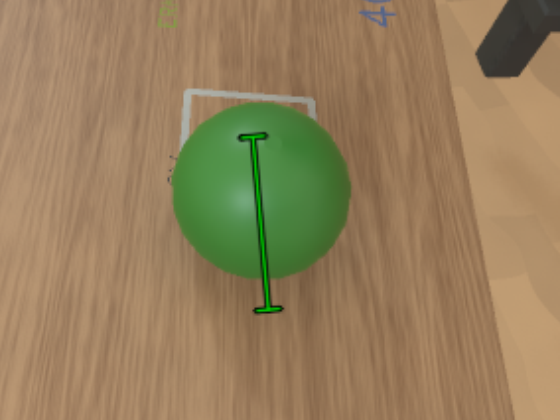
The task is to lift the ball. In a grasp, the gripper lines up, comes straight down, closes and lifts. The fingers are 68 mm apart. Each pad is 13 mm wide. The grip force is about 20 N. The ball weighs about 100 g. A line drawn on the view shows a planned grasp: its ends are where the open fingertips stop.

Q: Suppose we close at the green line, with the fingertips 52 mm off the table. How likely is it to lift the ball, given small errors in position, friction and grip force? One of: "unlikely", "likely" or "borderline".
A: unlikely
